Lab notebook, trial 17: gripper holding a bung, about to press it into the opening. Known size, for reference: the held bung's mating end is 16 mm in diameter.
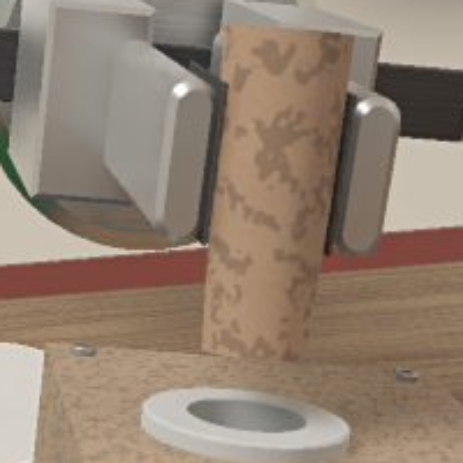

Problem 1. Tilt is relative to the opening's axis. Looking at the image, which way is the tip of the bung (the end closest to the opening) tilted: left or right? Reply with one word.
right

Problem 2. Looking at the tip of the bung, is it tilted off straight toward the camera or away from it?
Toward
